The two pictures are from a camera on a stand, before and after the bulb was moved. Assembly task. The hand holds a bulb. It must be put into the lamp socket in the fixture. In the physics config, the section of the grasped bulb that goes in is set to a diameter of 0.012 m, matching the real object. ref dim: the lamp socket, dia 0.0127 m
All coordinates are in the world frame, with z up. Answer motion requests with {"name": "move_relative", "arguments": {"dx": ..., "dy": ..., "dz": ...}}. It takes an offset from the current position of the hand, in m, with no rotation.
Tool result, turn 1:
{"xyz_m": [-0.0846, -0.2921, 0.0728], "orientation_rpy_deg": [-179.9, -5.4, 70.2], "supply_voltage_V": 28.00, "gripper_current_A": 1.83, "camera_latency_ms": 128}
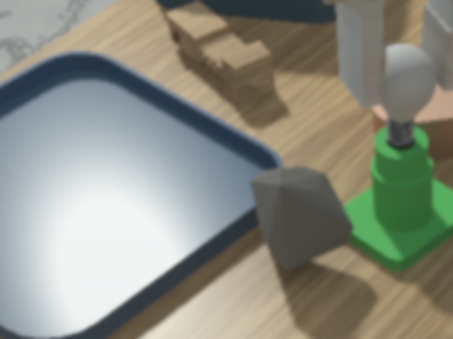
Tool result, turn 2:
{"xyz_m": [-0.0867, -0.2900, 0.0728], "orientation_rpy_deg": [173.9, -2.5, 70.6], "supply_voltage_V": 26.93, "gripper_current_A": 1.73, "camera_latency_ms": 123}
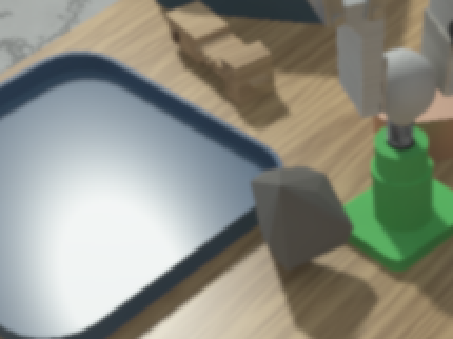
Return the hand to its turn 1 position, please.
{"name": "move_relative", "arguments": {"dx": 0.0021, "dy": -0.0021, "dz": 0.0000}}
